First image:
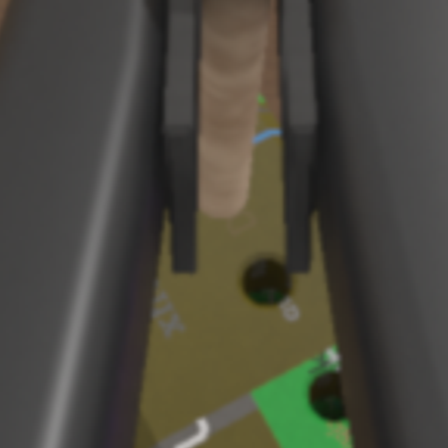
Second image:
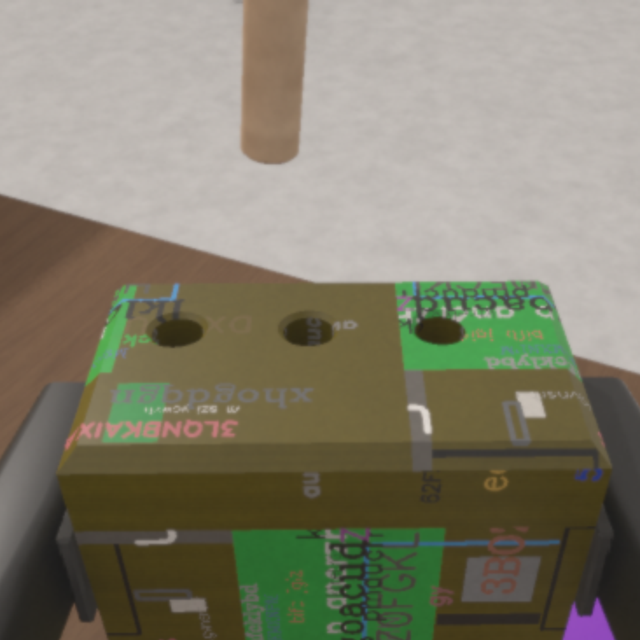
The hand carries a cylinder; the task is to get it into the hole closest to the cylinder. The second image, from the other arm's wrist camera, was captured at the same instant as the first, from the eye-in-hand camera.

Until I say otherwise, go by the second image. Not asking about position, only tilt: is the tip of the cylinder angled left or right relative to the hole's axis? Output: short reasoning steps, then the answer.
Tip at [269, 153]
10 mm back along its center line: [274, 23]
If it were straight, that would be at [261, 22]
The difference has a component of 13.1 px right
At about 13.6 px/mm, that's 13.1 / 13.6 = 1.0 mm
Its rear end leans asin(1.0 / 10) = 6° that way, so its tip points left
=> Left
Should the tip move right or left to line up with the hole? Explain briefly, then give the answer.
Tip at [269, 153], hole at [308, 328]
Gap along the axis ≈ 19.7 mm
Pushed straight in, it lands at [281, 349]
Its miss has a component of 28.4 px left
Scale that way ≈ 10.19 px/mm
Offset = 28.4 / 10.19 = 2.8 mm
=> Right
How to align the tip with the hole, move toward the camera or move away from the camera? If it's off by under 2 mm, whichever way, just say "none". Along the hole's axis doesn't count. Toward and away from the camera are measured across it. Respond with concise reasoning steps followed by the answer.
The second image: tip at [269, 153], hole at [308, 328]
The first image: tip at [220, 194], hole at [267, 280]
Let g be the gap along the axis, d the offset away from the second image's camera, and s the offset to the right in the second image
s ≈ -2.8 mm
In the second image it looks 14.2 mm out along the axis: 0.82 g + 0.57 d + 0.01 s = 14.2
In the first image it looks -4.4 mm across the axis (right is positive): 0.83 d + 0.56 s = -4.4
Solving: g = 19.7 mm, d = -3.4 mm
=> Away
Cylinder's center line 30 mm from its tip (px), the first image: [230, 58]
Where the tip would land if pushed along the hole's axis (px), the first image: [223, 275]
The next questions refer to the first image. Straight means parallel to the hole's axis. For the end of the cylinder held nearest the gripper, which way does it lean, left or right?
right
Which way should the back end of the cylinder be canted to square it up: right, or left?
It should be canted left.
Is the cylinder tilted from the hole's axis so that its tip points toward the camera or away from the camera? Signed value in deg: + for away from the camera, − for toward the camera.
5
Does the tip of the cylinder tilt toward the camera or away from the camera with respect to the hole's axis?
Away
